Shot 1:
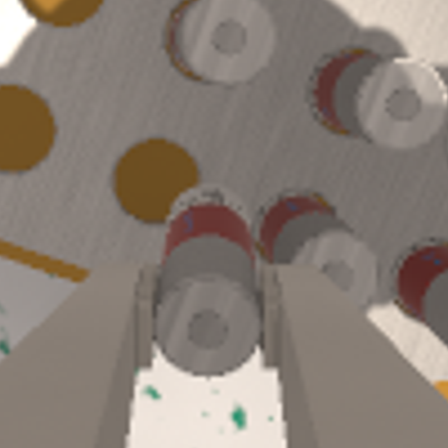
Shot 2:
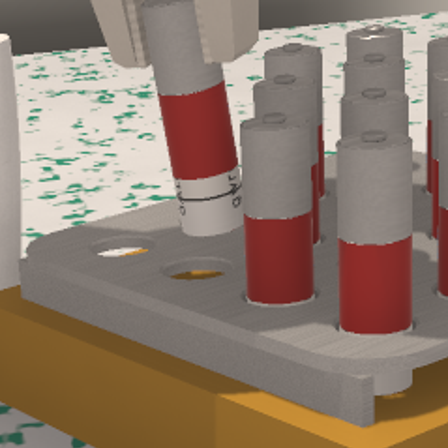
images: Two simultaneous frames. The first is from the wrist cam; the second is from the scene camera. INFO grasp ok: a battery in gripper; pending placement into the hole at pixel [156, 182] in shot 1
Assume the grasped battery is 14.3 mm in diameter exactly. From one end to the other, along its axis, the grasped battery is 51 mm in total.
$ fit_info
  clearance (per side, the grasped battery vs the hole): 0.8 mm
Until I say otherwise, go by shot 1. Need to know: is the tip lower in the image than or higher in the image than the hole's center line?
Lower
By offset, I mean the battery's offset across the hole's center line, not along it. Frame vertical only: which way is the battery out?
Toward the bottom
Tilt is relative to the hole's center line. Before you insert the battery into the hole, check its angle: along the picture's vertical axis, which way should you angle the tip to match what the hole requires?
Down
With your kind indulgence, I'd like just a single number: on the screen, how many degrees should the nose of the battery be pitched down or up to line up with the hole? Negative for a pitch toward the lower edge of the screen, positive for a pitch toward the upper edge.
-5.9°
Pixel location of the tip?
(209, 223)
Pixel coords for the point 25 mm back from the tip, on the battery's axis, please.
(208, 268)
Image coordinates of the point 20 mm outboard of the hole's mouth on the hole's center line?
(160, 198)
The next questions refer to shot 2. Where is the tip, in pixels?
(215, 225)
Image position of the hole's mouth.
(196, 268)
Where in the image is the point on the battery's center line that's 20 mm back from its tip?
(199, 137)
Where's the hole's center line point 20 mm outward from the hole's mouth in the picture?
(192, 181)
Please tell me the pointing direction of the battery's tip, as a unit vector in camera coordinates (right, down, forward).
[0.21, 0.88, 0.43]
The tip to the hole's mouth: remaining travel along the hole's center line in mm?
12.3 mm
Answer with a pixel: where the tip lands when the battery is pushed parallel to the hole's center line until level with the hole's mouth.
(218, 279)
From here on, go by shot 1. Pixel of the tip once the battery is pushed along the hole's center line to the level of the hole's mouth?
(204, 212)
